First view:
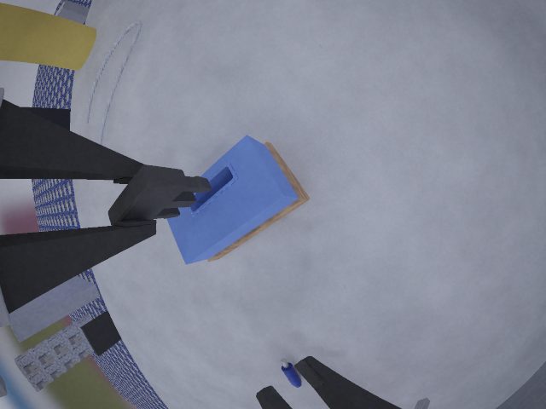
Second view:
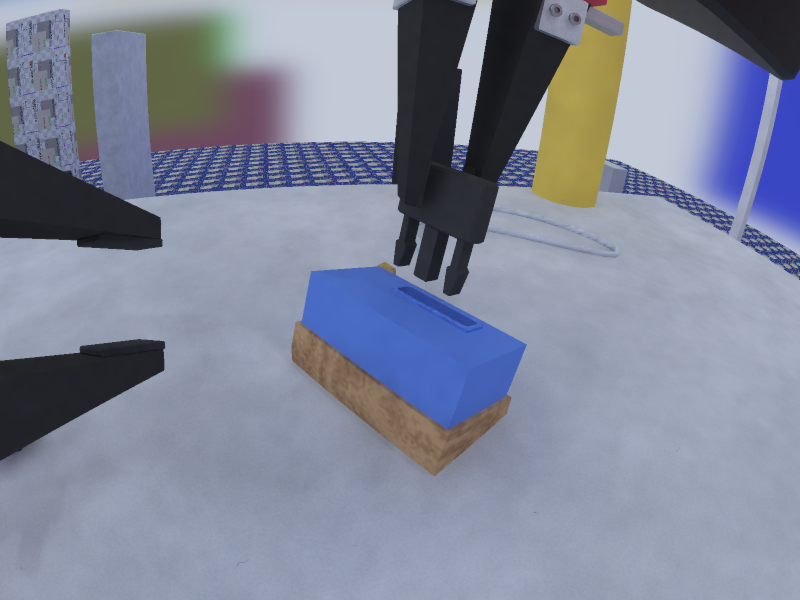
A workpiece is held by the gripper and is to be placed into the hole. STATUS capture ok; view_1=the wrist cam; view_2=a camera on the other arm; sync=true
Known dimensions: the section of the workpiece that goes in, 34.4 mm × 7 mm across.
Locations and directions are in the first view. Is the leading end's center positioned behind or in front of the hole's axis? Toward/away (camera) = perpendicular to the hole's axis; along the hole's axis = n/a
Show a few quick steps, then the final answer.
The first view: leading end at (191, 198), hole at (208, 190)
The second view: leading end at (425, 277), hole at (436, 305)
Let g be the gap along the axis, d the offset away from the first view's camera, and s the offset downward in the first view
s ≈ 5.5 mm
In the first view it looks 9.6 mm out along the axis: 0.66 g + 0.75 d - 0.02 s = 9.6
In the second view it looks 9.0 mm out along the axis: 0.94 g + 0.31 d - 0.11 s = 9.0
Solving: g = 8.4 mm, d = 5.6 mm
Final answer: behind
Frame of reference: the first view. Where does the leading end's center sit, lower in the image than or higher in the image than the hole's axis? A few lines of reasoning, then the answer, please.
Leading end at (191, 198), hole at (208, 190)
Gap along the axis ≈ 8.2 mm
Pushed straight in, it lands at (200, 199)
Its miss has a component of 9.5 px toward the bottom of the picture
Scale that way ≈ 1.72 px/mm
Offset = 9.5 / 1.72 = 5.5 mm
Final answer: lower
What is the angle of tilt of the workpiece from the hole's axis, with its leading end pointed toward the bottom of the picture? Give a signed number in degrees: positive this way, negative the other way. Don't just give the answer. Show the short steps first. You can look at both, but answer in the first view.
Leading end at (191, 198)
30 mm back along its center line: (148, 199)
If it were straight, that would be at (146, 195)
The difference has a component of 3.1 px toward the bottom of the picture
At about 2.18 px/mm, that's 3.1 / 2.18 = 1.4 mm
Its tail end leans asin(1.4 / 30) = 3° that way, so its leading end points toward the top of the picture
Final answer: -3
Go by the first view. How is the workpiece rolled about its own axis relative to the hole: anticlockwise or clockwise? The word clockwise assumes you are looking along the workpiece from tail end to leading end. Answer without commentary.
clockwise
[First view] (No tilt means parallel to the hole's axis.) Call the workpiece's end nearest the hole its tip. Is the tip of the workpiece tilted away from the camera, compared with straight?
Yes
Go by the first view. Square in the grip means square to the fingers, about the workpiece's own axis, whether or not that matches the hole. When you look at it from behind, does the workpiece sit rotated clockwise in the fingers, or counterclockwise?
counterclockwise
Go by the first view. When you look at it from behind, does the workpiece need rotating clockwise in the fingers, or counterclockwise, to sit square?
clockwise
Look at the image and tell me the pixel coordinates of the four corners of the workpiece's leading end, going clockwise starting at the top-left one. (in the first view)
(172, 206), (207, 177), (212, 189), (177, 217)
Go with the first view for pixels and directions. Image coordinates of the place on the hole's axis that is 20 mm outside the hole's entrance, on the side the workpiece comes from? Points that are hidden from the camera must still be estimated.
(183, 187)
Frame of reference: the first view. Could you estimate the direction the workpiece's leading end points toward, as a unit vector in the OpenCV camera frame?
[0.35, -0.03, 0.94]
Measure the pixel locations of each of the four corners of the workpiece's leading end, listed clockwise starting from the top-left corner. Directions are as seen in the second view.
(392, 263), (404, 261), (460, 293), (448, 296)
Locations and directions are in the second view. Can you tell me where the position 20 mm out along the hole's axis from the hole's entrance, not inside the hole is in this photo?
(450, 256)
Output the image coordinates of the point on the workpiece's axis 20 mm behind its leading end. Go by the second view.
(437, 229)
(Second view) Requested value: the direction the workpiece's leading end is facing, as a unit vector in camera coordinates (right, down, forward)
[-0.21, 0.89, 0.41]
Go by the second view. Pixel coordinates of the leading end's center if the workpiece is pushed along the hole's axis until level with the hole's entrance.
(419, 297)
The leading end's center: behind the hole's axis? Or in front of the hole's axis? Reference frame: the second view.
behind
